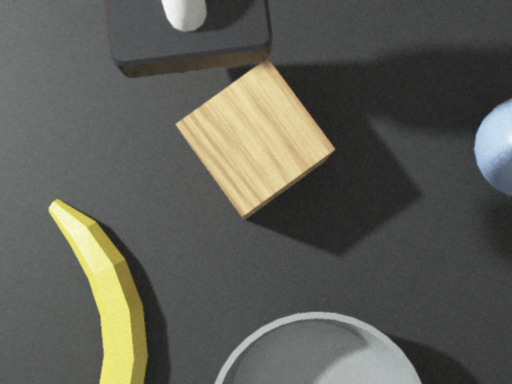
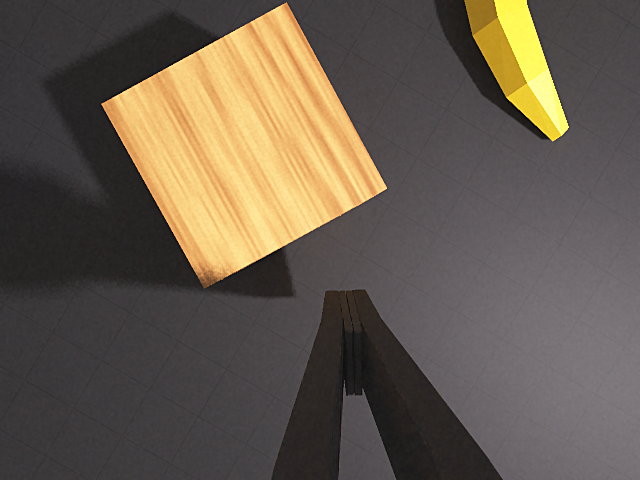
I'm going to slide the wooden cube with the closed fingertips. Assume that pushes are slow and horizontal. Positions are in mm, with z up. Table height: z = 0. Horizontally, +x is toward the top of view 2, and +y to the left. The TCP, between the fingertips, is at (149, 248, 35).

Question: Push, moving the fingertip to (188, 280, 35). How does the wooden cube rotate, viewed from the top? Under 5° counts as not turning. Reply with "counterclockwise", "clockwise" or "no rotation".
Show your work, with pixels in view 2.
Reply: The push goes from (345, 318) to (258, 212).
In view 2, it goes mostly up.
The center of mass is at (259, 163).
The push's line passes left of the center of mass.
Pushing up, left of the center of mass, turns it clockwise.
Answer: clockwise
